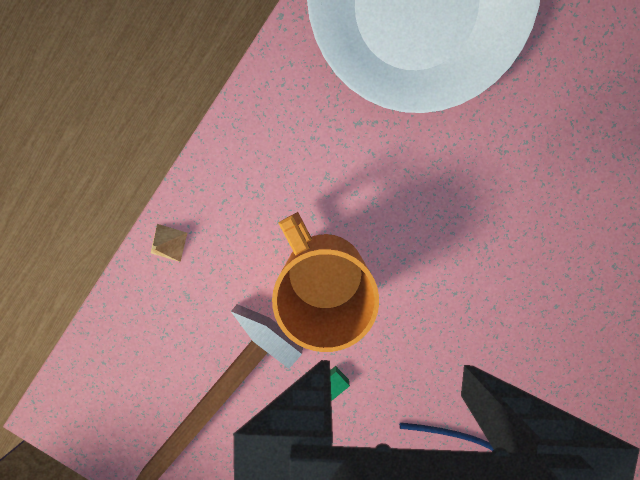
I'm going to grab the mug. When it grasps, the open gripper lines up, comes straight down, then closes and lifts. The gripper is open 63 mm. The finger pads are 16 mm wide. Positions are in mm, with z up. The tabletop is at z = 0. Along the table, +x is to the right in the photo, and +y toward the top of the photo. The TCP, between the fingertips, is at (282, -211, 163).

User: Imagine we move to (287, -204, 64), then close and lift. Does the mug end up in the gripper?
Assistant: Yes

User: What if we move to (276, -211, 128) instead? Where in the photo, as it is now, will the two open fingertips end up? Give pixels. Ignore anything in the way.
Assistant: (317, 341) and (425, 345)

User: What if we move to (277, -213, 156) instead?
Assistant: (319, 372) and (446, 376)
